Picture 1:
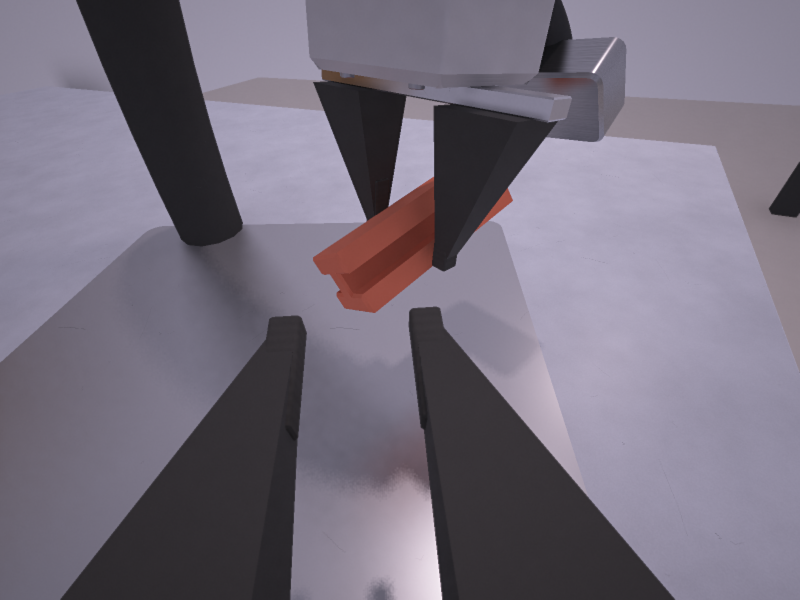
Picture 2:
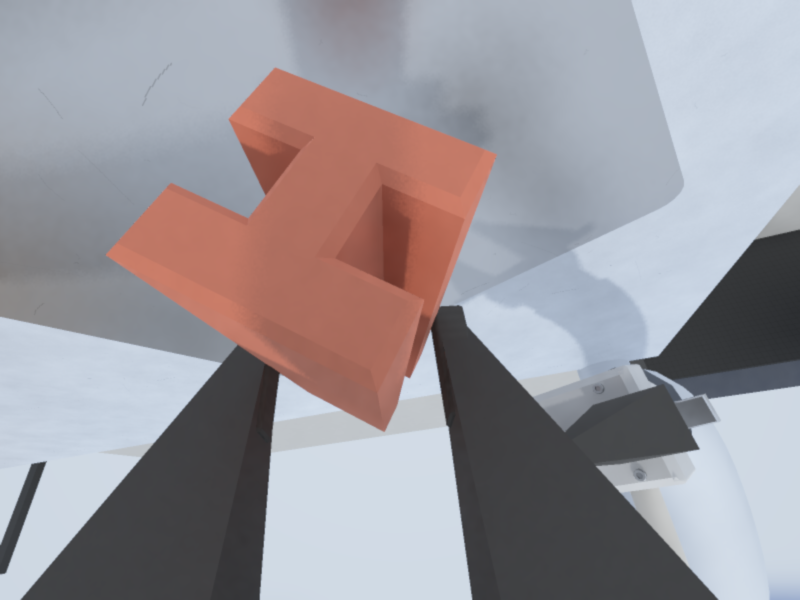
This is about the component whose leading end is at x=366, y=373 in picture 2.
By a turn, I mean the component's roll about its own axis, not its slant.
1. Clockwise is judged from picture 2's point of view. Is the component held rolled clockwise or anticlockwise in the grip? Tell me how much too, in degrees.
30.6° clockwise
